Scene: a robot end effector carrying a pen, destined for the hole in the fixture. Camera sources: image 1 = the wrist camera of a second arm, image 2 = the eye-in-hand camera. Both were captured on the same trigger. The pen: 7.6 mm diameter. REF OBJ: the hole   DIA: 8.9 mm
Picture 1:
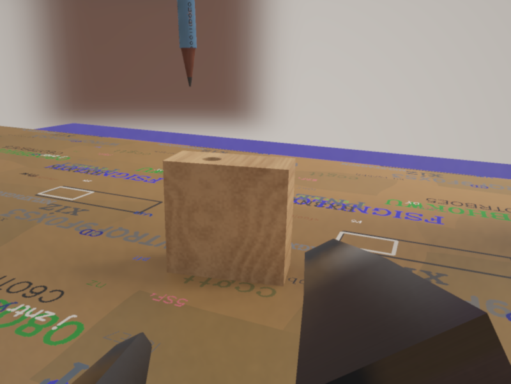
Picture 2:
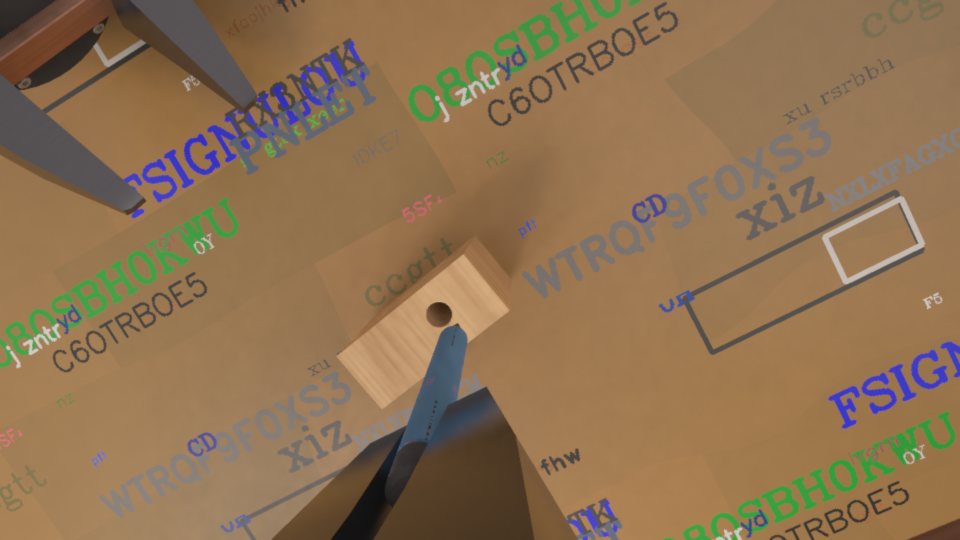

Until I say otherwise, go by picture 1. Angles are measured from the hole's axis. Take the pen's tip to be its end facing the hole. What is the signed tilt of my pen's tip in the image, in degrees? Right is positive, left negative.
2°
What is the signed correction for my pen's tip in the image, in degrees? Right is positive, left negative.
-2°
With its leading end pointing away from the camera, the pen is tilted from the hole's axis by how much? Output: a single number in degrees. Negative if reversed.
-1
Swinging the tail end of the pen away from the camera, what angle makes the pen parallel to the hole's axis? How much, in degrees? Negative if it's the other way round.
-1
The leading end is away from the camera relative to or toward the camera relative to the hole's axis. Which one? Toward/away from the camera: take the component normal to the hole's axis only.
away
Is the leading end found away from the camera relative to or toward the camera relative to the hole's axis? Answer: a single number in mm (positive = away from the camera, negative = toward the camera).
+5.4
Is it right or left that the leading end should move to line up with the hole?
right
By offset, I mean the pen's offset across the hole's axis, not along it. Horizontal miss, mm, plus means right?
-9.6 mm
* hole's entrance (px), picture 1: [211, 158]
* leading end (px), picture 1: [190, 86]
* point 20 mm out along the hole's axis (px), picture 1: [211, 116]
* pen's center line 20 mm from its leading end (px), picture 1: [187, 40]
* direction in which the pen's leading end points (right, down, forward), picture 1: [0.01, 0.96, 0.27]
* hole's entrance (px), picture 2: [439, 314]
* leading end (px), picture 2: [457, 324]
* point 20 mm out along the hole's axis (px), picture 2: [430, 329]
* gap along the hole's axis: 32.7 mm
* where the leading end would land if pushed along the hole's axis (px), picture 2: [467, 300]
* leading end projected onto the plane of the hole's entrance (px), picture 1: [191, 156]
